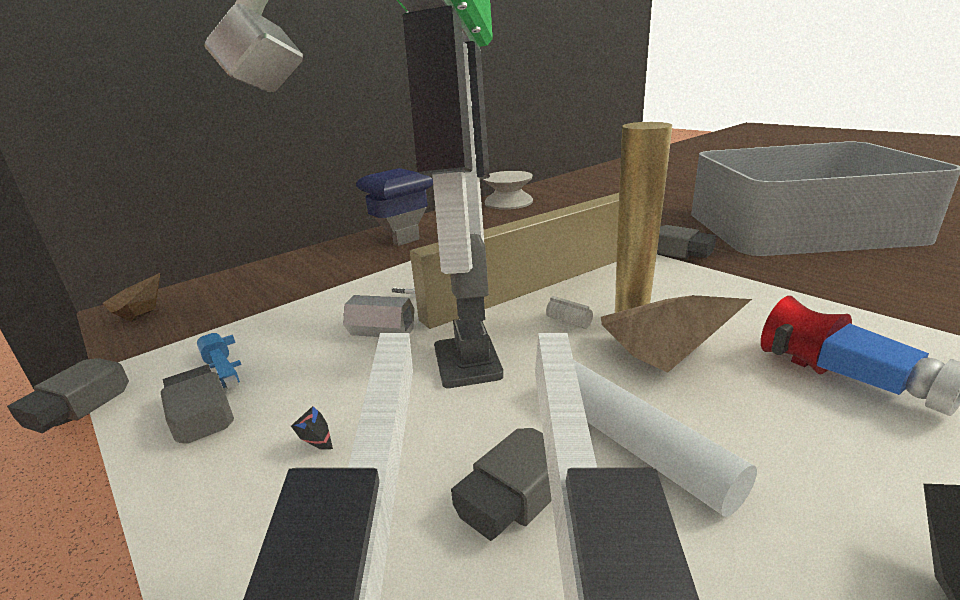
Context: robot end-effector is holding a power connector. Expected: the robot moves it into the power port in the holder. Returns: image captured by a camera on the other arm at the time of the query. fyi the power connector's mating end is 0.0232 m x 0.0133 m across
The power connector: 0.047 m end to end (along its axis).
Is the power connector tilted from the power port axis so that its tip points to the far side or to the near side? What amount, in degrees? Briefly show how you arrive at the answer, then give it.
If it were straight, the power connector would be seen about 62° from end-on
It's seen about 78° from end-on
Its upper end leans 78 - 62 = 16° to the far side, so its tip points to the near side
Answer: Near side, 16°
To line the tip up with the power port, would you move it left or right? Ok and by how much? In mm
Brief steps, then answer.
Tip at [471, 318], power port at [470, 328]
Gap along the axis ≈ 4.8 mm
Pushed straight in, it lands at [472, 325]
Its miss has a component of 2.0 px right
Scale that way ≈ 1.74 px/mm
Offset = 2.0 / 1.74 = 1.1 mm
Answer: Left, 1.1 mm
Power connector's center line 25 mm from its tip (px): [468, 275]
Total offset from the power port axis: 3.0 mm
